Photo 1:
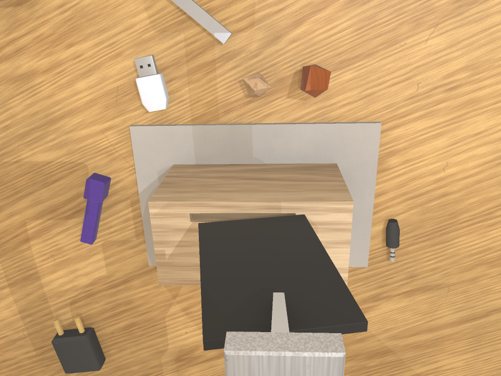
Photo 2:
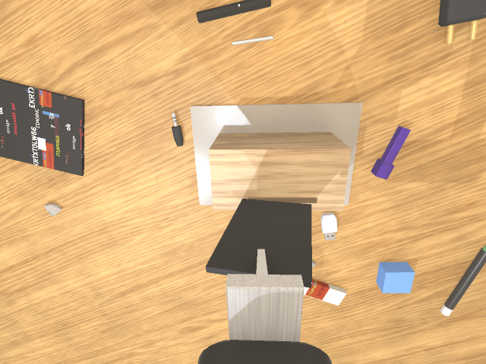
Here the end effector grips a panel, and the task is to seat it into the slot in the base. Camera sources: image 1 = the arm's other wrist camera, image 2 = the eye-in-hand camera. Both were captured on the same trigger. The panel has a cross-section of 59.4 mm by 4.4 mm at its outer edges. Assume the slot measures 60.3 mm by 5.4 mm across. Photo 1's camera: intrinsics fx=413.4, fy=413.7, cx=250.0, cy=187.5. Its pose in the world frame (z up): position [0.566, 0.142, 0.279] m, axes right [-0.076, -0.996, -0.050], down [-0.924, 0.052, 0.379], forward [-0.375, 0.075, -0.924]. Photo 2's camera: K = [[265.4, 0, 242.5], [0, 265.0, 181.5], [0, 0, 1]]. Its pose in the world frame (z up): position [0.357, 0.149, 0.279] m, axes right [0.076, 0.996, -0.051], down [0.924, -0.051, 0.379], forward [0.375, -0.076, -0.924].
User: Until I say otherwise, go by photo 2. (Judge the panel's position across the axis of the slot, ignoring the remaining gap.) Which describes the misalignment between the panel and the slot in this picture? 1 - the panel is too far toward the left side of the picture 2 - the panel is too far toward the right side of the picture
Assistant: 1
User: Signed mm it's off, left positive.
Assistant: 5.7 mm
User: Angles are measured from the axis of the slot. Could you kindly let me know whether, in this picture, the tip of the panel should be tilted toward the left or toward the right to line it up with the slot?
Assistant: The tip should be tilted toward the left.
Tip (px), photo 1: (252, 222)
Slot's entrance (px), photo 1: (242, 217)
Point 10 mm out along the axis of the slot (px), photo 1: (241, 225)
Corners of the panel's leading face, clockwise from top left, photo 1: (198, 222), (304, 214), (304, 221), (198, 230)
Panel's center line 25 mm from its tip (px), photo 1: (259, 244)
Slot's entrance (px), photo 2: (282, 200)
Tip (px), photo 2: (276, 203)
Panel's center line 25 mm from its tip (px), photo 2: (272, 217)
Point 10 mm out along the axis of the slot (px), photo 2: (283, 205)
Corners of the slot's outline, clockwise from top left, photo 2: (247, 197), (317, 197), (316, 203), (248, 203)
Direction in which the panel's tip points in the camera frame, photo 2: [0.23, -0.38, 0.90]
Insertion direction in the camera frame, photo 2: [0.05, -0.38, 0.92]
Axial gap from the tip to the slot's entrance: 5.5 mm
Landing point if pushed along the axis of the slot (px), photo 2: (275, 200)
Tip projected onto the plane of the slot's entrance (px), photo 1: (252, 217)
